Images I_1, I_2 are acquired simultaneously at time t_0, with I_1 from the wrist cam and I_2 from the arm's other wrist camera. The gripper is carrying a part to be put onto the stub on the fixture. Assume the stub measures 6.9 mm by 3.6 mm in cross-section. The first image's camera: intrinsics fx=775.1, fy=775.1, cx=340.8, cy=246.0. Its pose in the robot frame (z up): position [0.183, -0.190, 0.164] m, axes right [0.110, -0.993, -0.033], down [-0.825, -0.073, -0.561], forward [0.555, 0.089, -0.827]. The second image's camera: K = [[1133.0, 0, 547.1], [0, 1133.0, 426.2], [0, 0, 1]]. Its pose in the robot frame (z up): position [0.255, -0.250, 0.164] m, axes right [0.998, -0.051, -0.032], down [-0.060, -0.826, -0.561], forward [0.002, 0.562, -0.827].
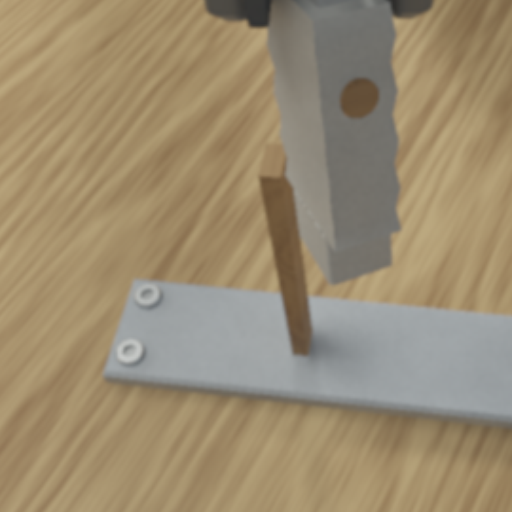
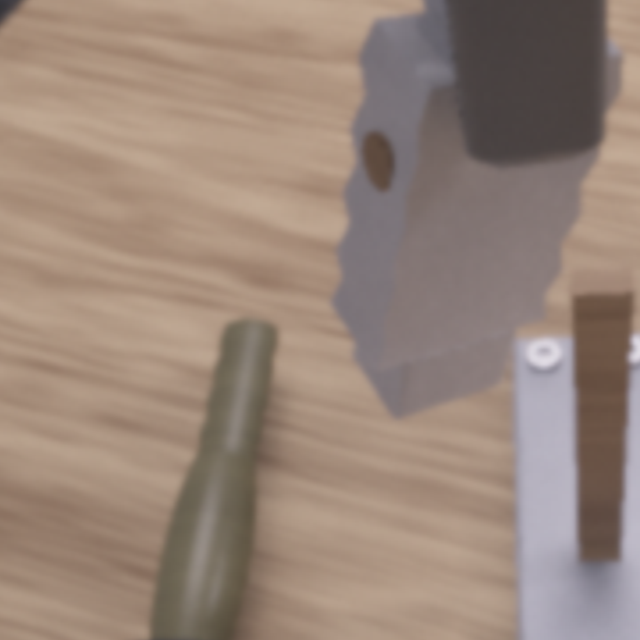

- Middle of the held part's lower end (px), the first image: (345, 250)
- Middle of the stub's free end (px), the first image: (273, 160)
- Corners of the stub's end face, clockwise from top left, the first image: (266, 143), (288, 144), (280, 177), (258, 175)
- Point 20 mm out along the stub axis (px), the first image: (258, 65)
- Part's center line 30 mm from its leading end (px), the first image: (327, 54)
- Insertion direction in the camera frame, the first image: [0.03, 0.56, 0.83]
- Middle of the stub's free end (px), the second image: (602, 280)
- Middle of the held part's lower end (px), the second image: (427, 370)
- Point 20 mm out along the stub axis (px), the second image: (604, 141)
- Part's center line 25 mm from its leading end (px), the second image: (470, 176)
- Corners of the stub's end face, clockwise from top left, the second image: (570, 269), (632, 267), (634, 292), (571, 294)
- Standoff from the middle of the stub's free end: 4 mm
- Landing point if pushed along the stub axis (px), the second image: (431, 391)
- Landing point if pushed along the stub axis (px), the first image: (345, 264)
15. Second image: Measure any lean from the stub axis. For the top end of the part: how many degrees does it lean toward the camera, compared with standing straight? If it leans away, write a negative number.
-4°
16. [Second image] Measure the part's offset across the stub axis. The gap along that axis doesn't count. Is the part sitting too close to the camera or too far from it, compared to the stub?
Too close
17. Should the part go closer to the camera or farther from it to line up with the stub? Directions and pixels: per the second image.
Farther
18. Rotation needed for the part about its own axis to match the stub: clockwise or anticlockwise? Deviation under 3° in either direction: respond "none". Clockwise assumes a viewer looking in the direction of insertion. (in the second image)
Clockwise
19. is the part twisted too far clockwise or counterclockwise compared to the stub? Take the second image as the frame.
counterclockwise
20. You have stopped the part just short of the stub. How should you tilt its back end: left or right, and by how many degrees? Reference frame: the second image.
Left, 15°
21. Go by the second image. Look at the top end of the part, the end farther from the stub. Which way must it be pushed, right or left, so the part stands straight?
Left
